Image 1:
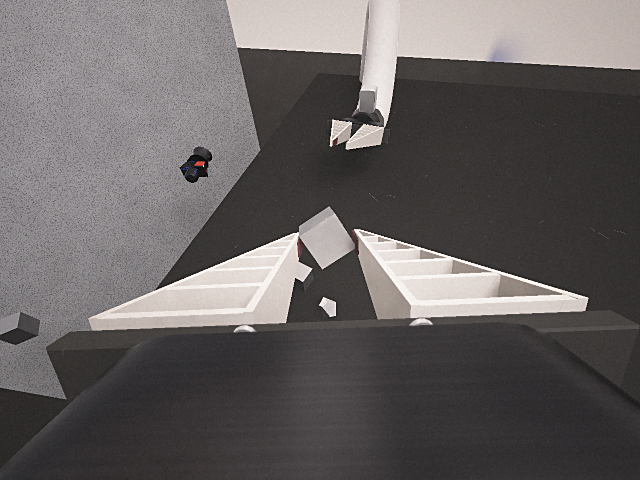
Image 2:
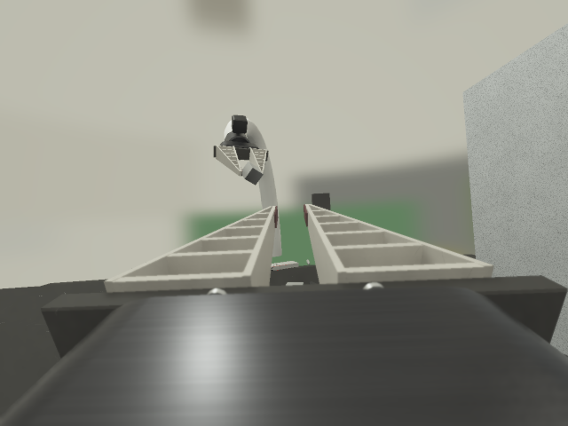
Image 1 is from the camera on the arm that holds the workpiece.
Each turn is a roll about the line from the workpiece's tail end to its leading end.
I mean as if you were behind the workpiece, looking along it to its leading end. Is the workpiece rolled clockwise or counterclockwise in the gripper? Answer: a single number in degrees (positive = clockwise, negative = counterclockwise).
-30

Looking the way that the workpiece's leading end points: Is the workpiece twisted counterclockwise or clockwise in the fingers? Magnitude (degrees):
30 degrees counterclockwise

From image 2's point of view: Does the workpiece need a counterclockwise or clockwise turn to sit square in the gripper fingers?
counterclockwise
